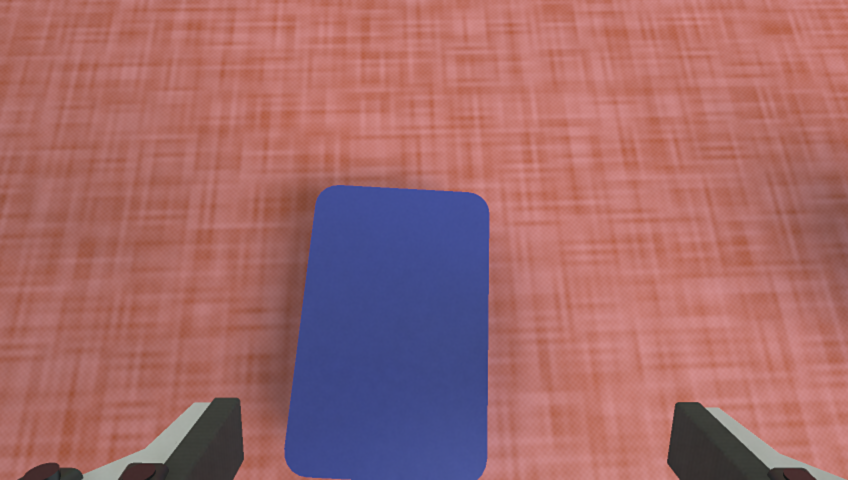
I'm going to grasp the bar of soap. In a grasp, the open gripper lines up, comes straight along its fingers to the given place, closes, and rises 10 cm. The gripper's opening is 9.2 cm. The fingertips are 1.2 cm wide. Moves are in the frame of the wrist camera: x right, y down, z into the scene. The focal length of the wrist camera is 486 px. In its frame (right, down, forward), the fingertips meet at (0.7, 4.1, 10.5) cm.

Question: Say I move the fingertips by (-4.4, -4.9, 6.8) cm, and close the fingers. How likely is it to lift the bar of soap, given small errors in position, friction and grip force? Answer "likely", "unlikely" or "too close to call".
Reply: unlikely
